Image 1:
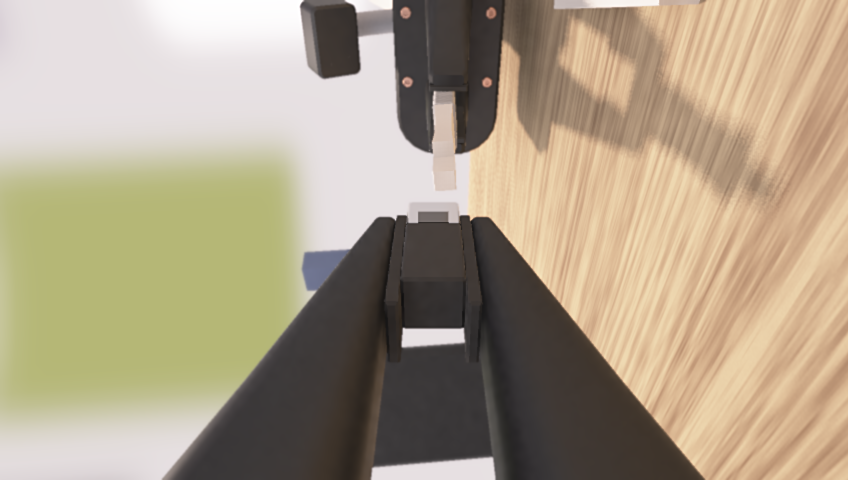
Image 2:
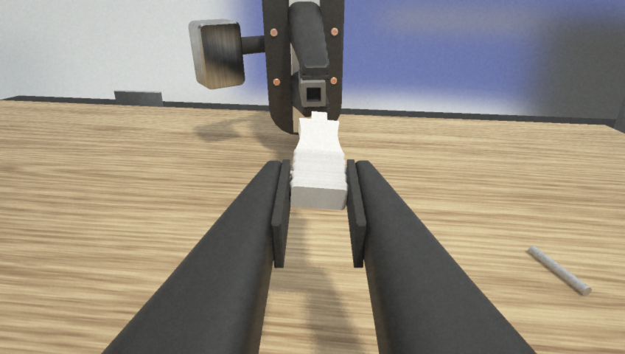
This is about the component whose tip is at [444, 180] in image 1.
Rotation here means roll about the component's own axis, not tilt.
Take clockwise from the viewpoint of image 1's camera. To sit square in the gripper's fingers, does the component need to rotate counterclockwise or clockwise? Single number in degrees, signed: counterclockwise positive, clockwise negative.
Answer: -5
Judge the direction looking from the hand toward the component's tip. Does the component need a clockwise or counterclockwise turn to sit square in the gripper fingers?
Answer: counterclockwise
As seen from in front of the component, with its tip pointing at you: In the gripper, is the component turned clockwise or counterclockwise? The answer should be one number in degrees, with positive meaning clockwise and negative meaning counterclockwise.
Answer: -5
